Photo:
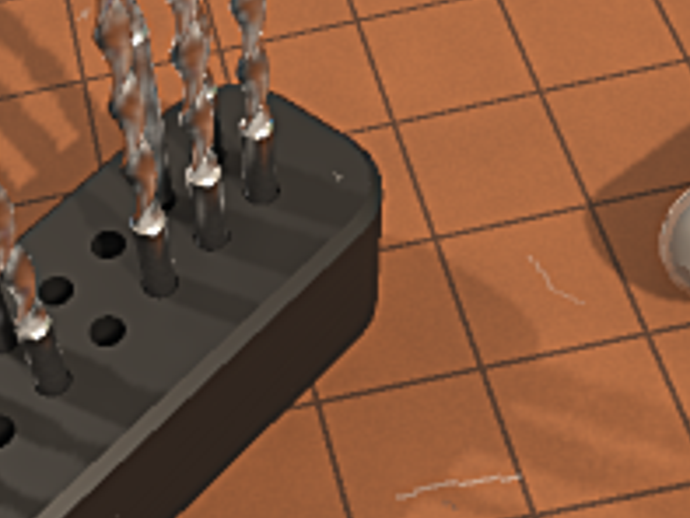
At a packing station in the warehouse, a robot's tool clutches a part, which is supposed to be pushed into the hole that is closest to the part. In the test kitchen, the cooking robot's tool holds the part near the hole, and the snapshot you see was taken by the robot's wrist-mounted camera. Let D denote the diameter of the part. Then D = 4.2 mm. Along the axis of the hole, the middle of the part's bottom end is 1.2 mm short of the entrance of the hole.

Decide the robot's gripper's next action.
It's lined up and straight, so guide it straight in.
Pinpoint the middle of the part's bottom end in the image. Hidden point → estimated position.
(157, 195)
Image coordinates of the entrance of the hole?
(159, 199)
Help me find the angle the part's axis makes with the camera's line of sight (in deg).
39 deg
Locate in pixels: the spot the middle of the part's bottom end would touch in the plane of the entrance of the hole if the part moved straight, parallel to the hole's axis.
(158, 201)
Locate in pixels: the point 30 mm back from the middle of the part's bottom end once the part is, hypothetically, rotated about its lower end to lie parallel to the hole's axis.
(128, 33)
